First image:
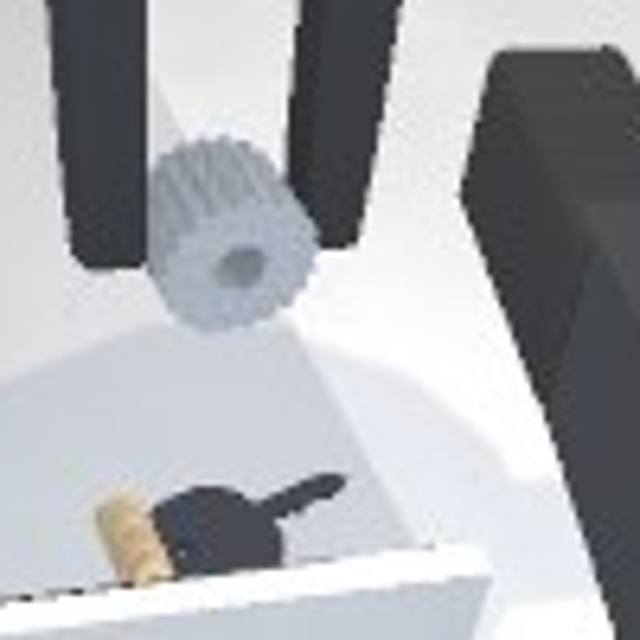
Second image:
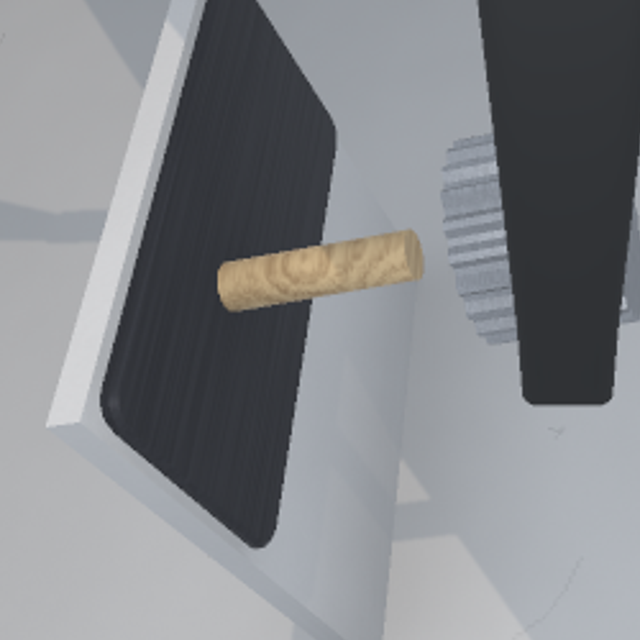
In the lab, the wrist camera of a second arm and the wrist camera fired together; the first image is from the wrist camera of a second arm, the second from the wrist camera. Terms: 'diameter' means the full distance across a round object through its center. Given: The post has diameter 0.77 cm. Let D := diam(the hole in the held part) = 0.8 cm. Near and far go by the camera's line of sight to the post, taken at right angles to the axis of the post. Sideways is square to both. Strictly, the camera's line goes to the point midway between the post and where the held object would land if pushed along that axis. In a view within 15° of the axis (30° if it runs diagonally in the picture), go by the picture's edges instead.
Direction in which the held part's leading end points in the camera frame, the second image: [-0.96, 0.17, 0.22]
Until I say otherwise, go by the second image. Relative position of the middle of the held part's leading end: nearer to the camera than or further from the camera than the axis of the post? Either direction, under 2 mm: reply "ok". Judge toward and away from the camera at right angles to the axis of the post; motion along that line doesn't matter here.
Nearer
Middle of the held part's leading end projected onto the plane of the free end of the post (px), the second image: [317, 270]
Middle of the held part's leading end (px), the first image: [240, 268]
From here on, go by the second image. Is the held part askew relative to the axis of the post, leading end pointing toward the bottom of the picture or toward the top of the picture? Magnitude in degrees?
0°
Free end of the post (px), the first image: [119, 514]
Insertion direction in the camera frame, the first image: [0.17, 0.59, -0.79]
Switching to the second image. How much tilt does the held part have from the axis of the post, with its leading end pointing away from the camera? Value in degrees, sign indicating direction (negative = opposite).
-1
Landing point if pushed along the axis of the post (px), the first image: [291, 357]
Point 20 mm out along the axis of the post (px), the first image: [81, 423]
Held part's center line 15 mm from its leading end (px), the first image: [205, 210]
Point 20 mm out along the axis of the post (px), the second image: [543, 231]
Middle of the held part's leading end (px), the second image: [477, 242]
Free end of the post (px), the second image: [414, 254]
